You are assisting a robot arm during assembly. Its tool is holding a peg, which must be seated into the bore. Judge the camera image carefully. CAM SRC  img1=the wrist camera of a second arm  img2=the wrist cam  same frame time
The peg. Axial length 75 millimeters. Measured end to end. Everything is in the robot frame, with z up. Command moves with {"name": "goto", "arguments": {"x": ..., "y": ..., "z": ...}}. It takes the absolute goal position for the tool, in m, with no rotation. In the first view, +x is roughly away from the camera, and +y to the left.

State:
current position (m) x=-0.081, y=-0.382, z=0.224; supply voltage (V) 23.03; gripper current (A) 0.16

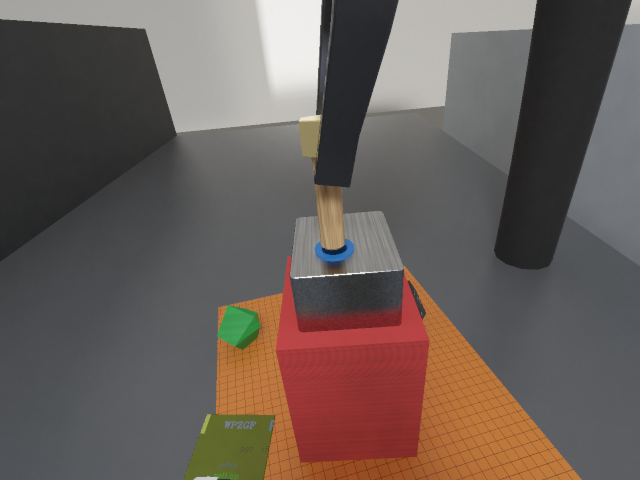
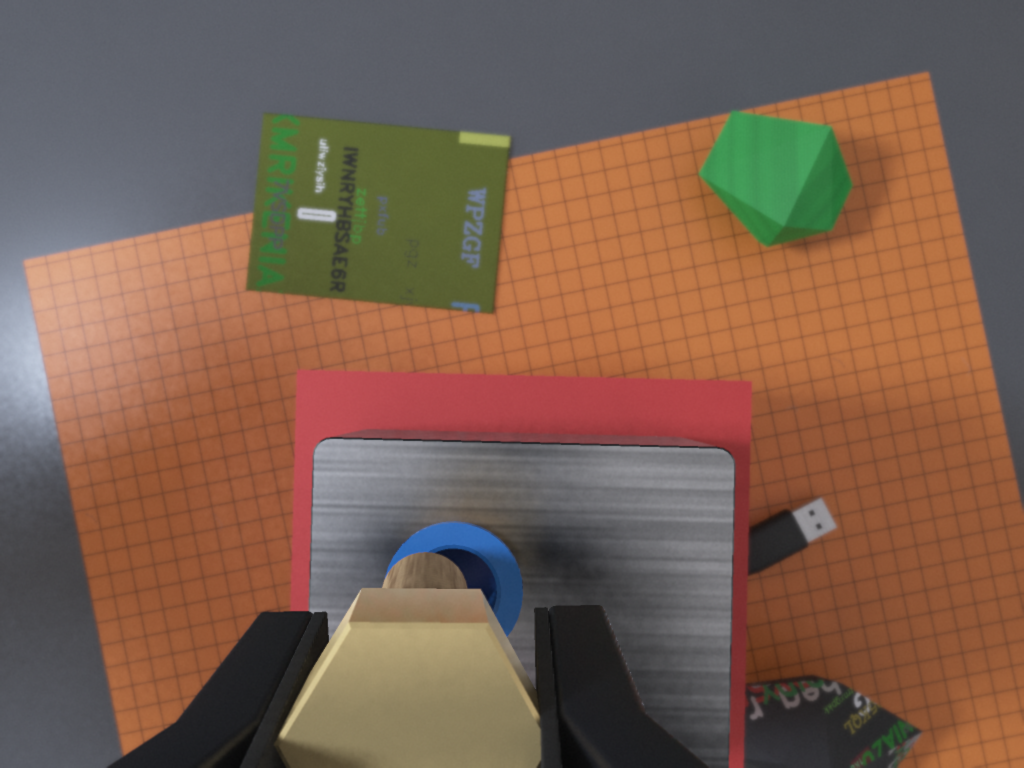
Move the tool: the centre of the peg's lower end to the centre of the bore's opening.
{"name": "goto", "arguments": {"x": -0.076, "y": -0.383, "z": 0.220}}

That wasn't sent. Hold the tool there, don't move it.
{"name": "goto", "arguments": {"x": -0.081, "y": -0.382, "z": 0.224}}

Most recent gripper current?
0.16 A
